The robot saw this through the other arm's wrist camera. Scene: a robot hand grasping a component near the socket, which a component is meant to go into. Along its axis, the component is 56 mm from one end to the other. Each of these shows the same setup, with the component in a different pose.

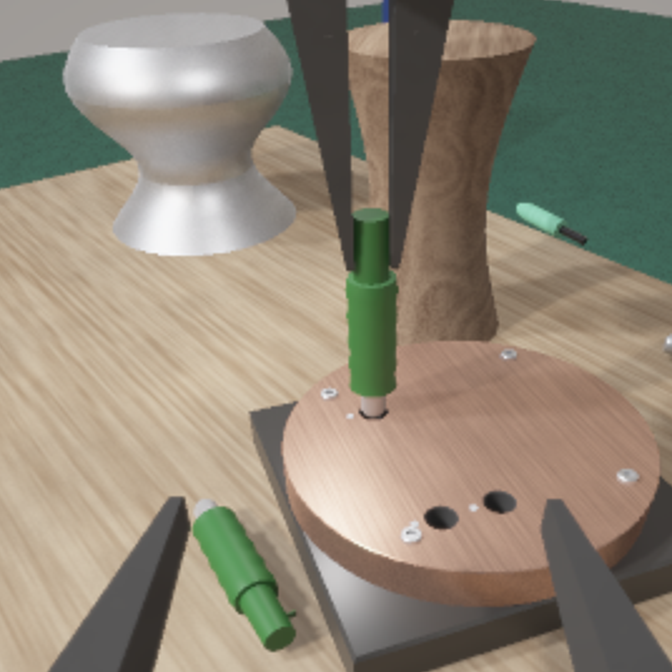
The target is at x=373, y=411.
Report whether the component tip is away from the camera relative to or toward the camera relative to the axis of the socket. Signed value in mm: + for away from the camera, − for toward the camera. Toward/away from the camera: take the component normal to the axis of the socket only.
0

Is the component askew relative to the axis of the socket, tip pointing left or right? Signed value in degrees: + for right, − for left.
0.0

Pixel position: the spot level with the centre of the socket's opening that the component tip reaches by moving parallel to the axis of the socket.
x=373, y=411

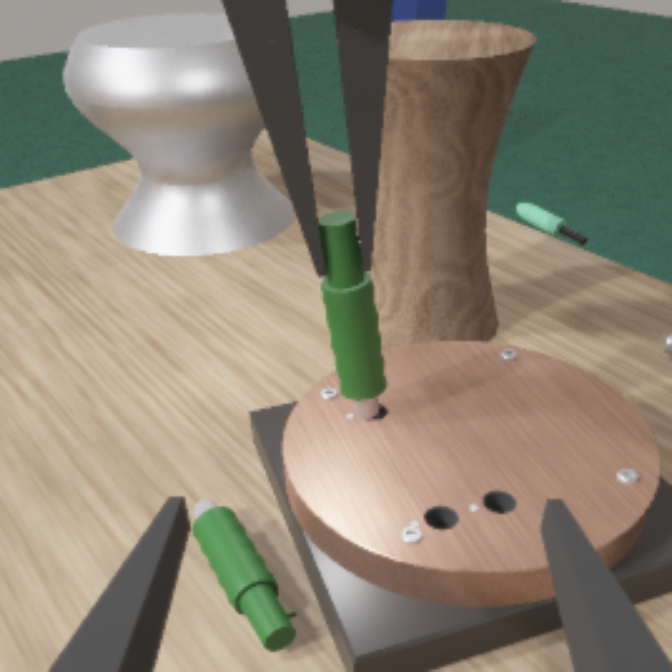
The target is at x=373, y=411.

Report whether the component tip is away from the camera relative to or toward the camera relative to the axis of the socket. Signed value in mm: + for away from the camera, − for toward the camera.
-2

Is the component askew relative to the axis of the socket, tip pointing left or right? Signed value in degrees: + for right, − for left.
6.6

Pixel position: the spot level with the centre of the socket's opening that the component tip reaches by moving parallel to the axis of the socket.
x=367, y=415

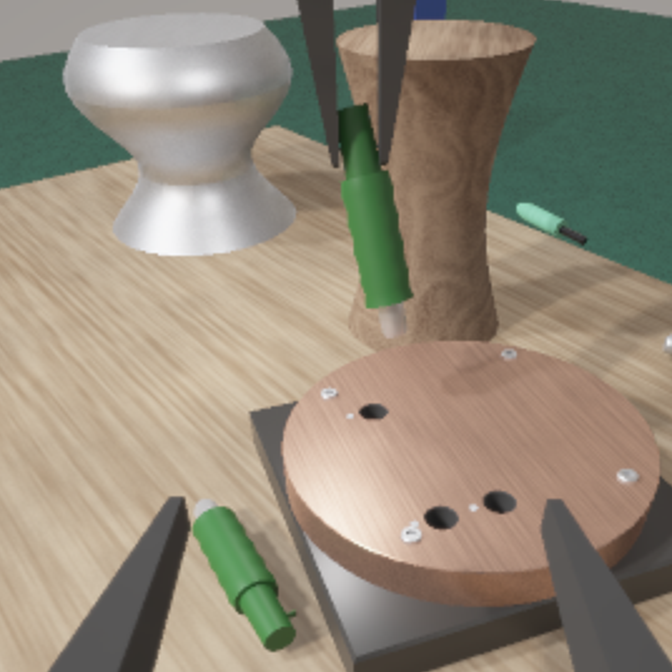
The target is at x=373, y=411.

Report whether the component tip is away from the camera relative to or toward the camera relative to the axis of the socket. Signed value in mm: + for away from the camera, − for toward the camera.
8

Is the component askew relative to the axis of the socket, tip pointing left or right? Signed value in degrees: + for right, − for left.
12.0

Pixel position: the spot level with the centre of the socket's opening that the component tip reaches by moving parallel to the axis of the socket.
x=395, y=395

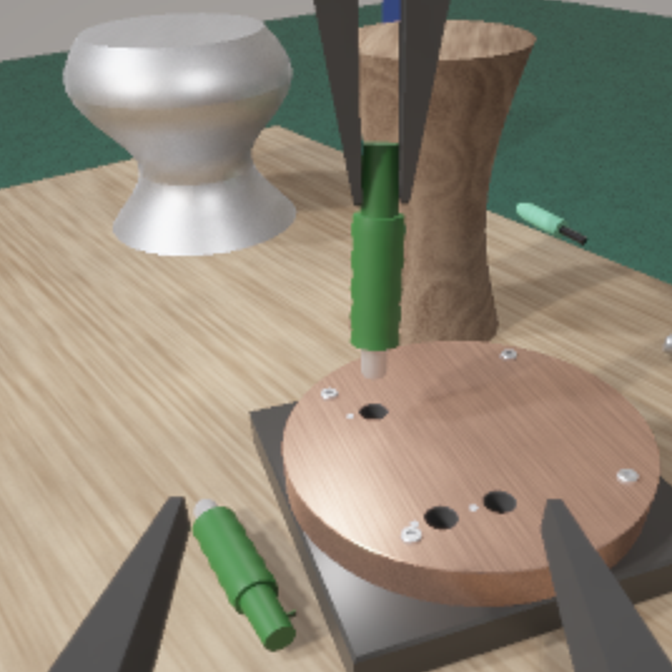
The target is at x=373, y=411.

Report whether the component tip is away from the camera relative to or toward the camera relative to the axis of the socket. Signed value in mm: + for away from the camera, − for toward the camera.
-3

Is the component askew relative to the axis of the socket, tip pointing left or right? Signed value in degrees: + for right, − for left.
-2.3

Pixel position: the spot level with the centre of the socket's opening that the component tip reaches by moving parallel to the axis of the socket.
x=374, y=418

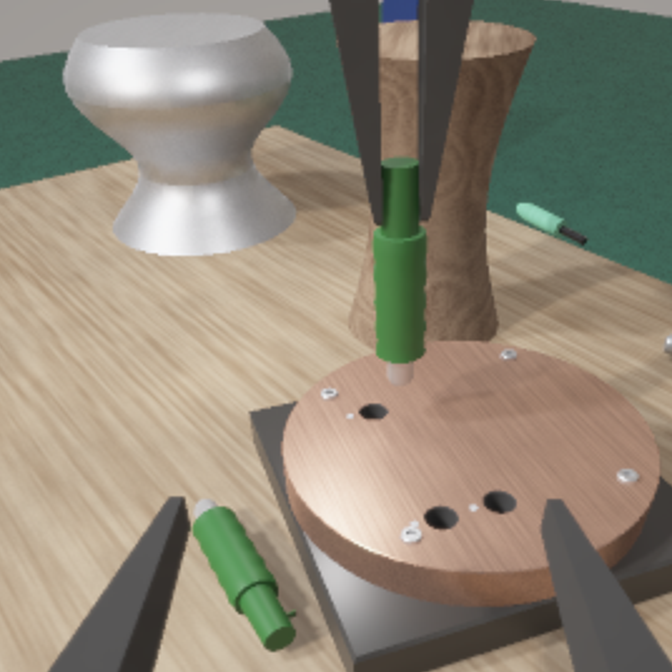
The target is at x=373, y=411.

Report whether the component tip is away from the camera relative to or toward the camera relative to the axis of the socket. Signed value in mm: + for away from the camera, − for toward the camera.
-1

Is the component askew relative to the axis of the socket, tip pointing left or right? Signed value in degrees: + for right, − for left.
1.2

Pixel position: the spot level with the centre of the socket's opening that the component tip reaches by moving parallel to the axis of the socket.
x=400, y=414

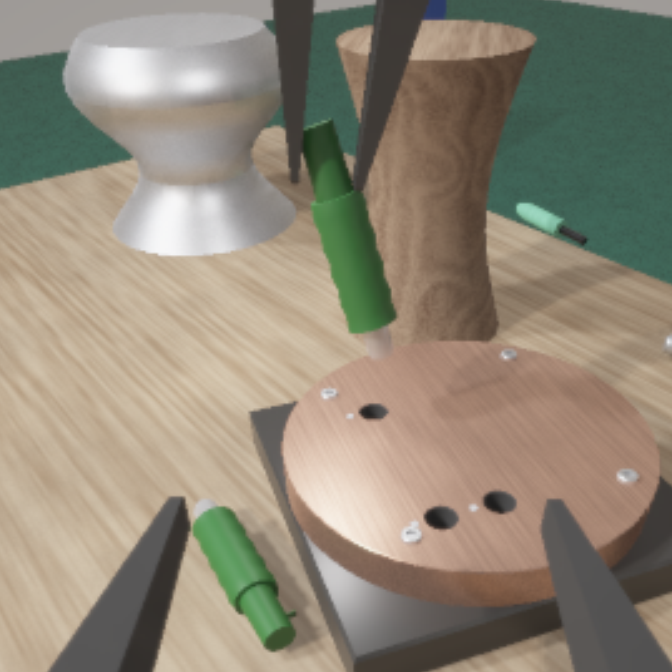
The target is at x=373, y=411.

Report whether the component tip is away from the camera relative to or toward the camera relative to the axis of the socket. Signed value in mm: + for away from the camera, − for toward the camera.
-3

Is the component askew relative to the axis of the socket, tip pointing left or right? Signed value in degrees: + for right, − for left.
15.8

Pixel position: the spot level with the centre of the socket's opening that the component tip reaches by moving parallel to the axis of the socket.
x=382, y=417

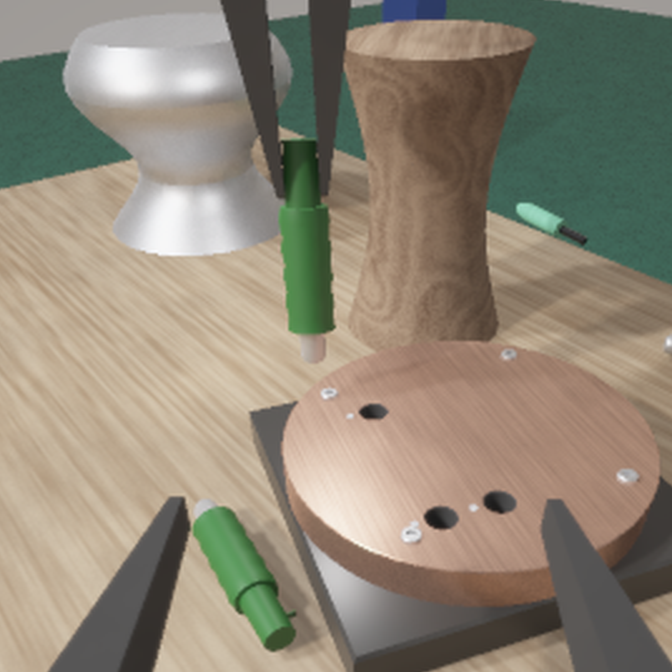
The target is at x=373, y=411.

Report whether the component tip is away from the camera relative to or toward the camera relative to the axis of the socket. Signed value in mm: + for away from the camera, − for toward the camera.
10

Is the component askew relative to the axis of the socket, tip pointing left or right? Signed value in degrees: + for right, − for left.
-0.1

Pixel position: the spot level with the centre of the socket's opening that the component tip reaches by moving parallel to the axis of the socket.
x=317, y=395

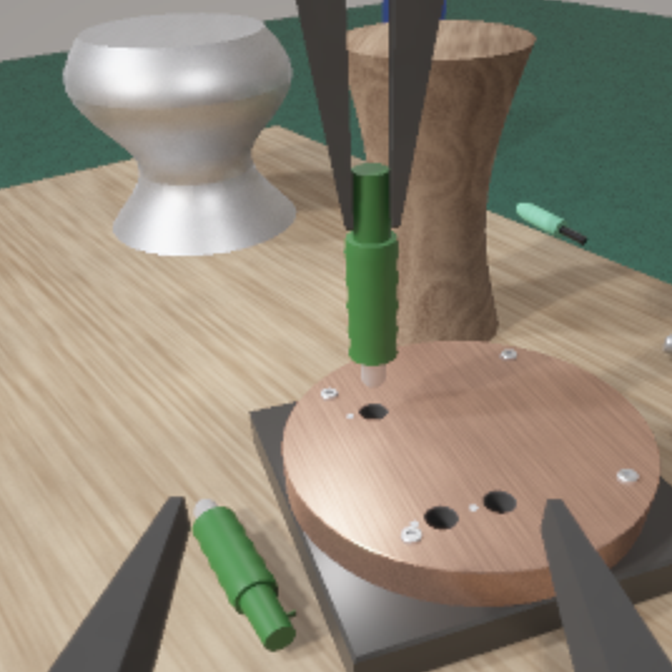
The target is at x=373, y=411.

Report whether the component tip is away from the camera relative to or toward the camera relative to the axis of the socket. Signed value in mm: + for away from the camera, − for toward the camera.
0

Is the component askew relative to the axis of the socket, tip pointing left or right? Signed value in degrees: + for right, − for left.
0.2

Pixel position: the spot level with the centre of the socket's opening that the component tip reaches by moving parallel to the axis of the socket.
x=374, y=411
